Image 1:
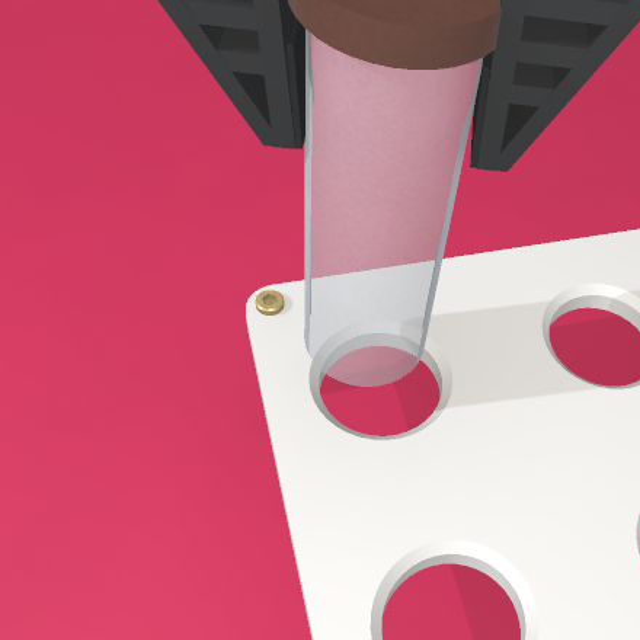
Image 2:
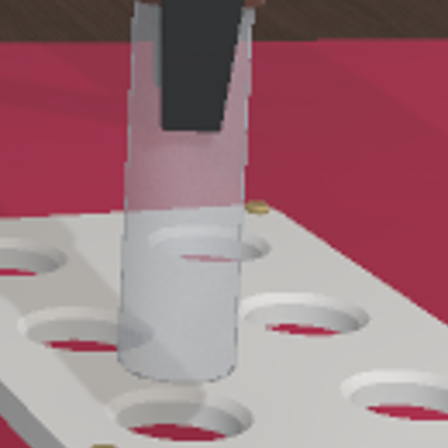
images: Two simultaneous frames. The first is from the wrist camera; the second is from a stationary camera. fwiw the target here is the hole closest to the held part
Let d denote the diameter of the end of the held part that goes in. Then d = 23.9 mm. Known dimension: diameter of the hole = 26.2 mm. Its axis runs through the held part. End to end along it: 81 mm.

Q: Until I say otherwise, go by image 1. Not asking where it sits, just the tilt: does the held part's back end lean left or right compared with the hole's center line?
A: Right
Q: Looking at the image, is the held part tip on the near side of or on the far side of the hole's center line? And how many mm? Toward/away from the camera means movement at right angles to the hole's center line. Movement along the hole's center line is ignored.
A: 2 mm to the far side
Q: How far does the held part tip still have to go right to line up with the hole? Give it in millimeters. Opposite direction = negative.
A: +4
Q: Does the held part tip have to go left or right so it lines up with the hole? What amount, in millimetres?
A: 4 mm right
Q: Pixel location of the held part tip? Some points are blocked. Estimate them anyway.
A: [365, 339]
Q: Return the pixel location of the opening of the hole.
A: [381, 377]
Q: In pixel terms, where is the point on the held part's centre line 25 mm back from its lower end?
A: [373, 256]
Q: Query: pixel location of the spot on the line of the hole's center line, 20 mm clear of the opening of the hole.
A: [386, 320]
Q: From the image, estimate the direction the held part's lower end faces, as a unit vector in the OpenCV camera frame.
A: [-0.18, 0.58, 0.79]
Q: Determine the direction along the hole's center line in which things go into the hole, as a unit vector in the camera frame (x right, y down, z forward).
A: [-0.15, 0.58, 0.80]
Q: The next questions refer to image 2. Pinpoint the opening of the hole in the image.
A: [179, 414]
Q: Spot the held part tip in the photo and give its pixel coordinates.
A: [176, 367]
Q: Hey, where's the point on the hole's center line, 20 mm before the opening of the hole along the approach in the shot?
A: [184, 317]
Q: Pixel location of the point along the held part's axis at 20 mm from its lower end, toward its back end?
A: [180, 268]
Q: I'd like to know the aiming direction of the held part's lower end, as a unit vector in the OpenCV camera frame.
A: [-0.05, 1.00, 0.02]
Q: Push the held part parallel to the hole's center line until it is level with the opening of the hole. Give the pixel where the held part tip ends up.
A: [173, 420]
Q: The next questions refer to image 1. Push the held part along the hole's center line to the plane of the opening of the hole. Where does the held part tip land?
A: [363, 369]
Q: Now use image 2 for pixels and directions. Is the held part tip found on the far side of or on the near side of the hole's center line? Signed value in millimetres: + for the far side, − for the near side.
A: -4
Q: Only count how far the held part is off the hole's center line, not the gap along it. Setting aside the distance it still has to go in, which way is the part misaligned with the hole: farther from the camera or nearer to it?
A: Nearer
